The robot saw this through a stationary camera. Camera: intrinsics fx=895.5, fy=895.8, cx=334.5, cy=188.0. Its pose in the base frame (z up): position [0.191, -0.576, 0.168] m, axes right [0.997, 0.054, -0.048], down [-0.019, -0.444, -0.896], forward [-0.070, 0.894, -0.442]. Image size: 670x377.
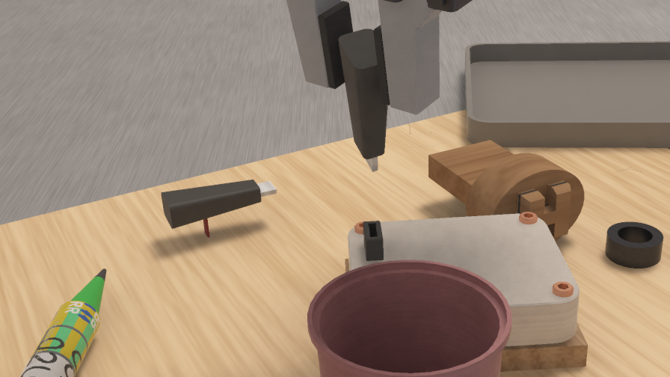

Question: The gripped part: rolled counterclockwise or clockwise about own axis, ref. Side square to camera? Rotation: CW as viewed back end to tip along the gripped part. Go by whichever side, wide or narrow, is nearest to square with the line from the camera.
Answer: Counterclockwise

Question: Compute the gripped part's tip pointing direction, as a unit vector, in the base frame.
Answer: [0.00, 0.36, -0.93]

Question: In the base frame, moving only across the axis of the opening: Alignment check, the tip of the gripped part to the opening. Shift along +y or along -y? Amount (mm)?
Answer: +y, 8.5 mm

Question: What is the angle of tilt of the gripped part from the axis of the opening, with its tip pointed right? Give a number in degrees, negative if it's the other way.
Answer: 1

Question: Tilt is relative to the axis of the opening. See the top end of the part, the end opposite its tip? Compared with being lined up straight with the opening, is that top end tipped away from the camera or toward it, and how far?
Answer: Toward the camera, 21 degrees.

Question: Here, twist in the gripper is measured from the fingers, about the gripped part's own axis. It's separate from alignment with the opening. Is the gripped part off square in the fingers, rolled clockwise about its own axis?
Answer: Yes

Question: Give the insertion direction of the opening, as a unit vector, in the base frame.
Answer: [0.00, 0.00, -1.00]

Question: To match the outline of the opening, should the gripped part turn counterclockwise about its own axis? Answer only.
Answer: No

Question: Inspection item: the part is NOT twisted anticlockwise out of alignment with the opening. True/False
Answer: False

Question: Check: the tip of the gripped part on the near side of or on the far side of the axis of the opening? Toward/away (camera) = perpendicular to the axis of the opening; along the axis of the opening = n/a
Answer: Near side

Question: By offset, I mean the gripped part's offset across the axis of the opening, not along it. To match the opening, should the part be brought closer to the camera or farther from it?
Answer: Farther

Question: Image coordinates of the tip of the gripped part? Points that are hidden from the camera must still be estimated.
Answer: (370, 162)

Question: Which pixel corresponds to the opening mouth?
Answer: (372, 229)

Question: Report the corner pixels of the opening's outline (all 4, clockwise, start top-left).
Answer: (368, 223), (375, 222), (377, 236), (370, 236)

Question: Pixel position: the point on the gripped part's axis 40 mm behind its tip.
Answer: (364, 56)

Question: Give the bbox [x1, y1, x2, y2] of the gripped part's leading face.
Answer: [362, 152, 377, 172]

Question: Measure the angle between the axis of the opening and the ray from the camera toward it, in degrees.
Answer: 61 deg

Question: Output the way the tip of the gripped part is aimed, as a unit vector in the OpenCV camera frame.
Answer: [0.06, 0.68, 0.74]

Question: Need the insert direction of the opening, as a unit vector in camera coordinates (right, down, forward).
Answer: [0.05, 0.90, 0.44]

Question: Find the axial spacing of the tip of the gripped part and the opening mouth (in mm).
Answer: 27.5 mm

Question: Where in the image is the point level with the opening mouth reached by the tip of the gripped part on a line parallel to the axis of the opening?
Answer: (372, 243)

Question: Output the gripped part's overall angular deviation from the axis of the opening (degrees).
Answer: 21 deg
